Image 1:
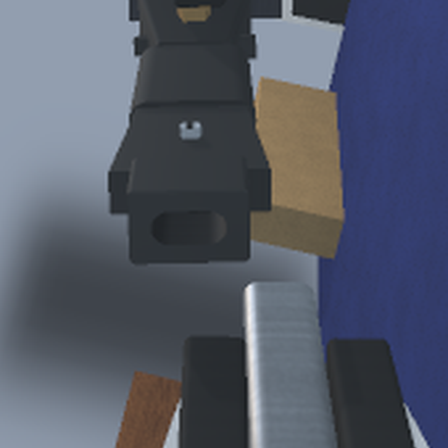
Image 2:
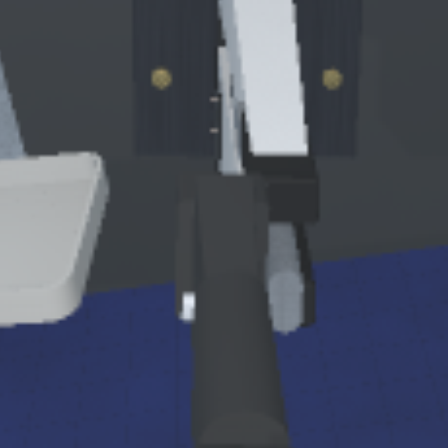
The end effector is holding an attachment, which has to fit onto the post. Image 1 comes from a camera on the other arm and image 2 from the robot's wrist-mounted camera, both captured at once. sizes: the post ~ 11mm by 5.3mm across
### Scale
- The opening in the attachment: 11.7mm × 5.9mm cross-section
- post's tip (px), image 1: [279, 296]
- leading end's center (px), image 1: [188, 228]
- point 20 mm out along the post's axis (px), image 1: [271, 215]
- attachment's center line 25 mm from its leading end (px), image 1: [191, 142]
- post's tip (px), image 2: [285, 301]
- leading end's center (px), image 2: [218, 228]
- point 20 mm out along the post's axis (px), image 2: [297, 385]
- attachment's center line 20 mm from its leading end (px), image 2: [225, 303]
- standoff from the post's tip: 2.1 mm
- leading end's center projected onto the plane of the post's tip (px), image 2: [218, 221]
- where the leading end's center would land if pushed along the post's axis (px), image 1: [188, 237]
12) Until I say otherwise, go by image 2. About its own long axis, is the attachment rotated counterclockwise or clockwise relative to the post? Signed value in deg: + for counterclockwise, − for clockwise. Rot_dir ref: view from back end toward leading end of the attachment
-1
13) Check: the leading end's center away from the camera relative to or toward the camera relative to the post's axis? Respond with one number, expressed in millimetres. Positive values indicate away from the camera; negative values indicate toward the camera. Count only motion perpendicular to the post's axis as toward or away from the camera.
-15.0
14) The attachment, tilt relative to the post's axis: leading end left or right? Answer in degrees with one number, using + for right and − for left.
-1
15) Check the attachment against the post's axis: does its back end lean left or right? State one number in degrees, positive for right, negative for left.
+1
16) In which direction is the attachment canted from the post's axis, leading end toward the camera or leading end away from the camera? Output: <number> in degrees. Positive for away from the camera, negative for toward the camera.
+1
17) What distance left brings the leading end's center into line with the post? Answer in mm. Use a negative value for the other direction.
-9.0
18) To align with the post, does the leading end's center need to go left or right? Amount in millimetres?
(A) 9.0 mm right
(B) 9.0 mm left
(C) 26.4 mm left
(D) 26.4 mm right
A
